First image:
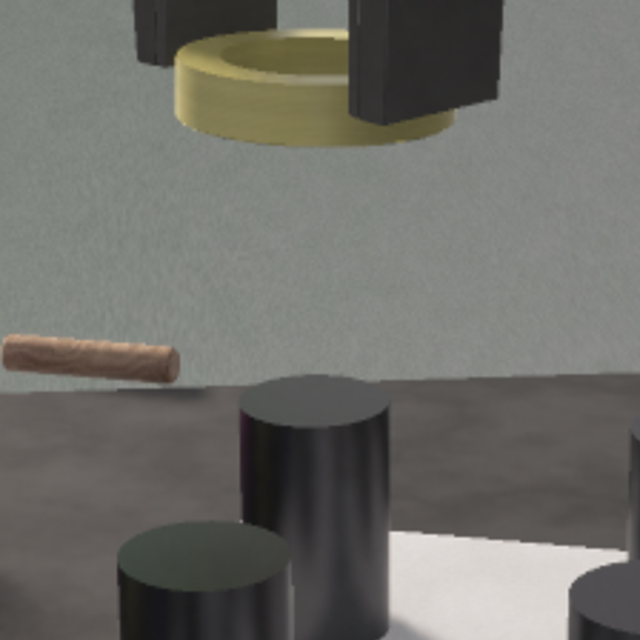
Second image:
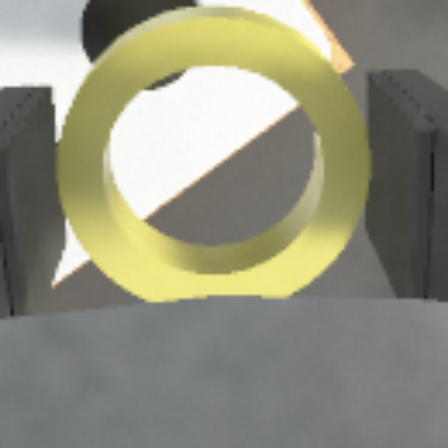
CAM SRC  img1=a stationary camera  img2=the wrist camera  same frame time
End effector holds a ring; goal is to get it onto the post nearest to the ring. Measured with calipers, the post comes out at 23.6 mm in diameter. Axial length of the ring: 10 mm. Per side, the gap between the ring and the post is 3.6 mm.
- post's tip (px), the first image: [313, 400]
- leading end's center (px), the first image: [315, 116]
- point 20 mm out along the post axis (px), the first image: [312, 278]
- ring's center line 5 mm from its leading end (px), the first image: [316, 84]
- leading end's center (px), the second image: [212, 151]
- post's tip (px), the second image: [141, 30]
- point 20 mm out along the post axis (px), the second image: [133, 49]
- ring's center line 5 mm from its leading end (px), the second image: [213, 163]
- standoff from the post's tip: 41.1 mm
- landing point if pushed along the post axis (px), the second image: [210, 90]
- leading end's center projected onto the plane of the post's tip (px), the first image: [319, 362]
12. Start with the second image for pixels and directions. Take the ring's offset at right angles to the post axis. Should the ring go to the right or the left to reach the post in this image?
The left
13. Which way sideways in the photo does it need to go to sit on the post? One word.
left
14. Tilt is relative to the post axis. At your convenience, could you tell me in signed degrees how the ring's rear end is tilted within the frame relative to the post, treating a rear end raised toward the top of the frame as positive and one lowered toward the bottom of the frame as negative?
-3°
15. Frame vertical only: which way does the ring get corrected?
Toward the top
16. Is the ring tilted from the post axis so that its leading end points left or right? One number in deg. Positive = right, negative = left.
0
